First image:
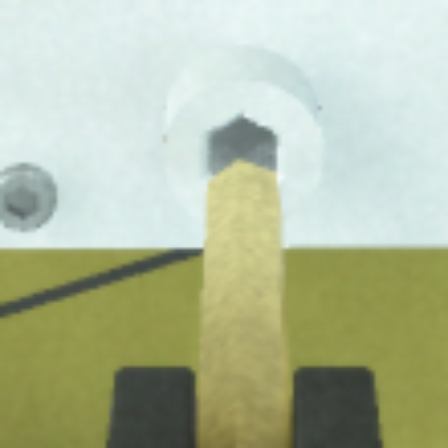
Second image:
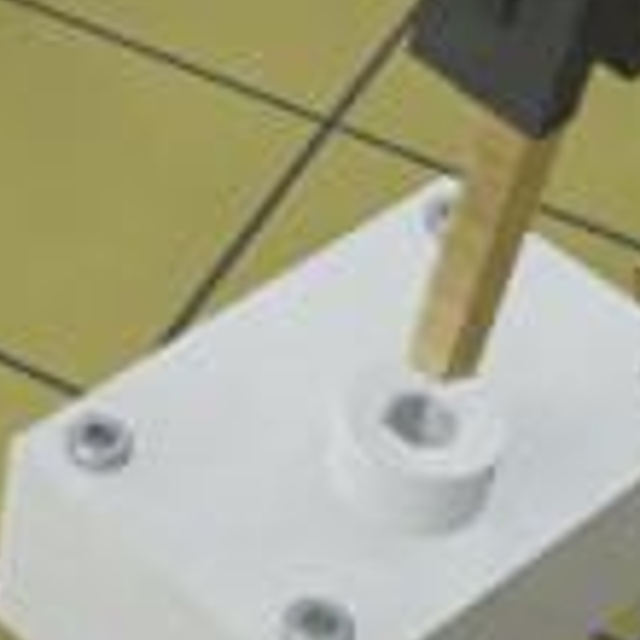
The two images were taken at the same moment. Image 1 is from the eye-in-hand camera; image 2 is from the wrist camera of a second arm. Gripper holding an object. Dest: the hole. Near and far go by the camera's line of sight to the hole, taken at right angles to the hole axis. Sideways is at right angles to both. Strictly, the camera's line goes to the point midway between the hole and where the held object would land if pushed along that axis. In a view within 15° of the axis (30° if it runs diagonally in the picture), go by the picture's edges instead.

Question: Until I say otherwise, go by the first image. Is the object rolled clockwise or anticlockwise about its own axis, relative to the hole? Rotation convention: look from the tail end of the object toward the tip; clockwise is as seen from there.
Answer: anticlockwise
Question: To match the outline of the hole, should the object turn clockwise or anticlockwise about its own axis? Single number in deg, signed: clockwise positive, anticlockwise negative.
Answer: +9
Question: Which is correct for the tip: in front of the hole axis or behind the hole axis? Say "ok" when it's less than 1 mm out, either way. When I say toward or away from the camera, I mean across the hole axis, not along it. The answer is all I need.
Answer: ok
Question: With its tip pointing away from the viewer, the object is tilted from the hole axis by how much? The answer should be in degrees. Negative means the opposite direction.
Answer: -3
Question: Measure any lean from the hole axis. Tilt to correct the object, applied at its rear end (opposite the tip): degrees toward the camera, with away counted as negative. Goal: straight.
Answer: 3°
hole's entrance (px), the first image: (243, 156)
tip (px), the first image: (244, 192)
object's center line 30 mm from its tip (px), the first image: (244, 419)
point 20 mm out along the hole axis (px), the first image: (246, 271)
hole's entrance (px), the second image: (424, 416)
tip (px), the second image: (440, 359)
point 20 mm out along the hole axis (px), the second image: (472, 252)
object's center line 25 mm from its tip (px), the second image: (513, 150)
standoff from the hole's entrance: 7.2 mm
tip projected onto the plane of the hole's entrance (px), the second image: (423, 416)
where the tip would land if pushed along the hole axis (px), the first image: (243, 155)
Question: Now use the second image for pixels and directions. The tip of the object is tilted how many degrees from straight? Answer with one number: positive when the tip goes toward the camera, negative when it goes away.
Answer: -2°
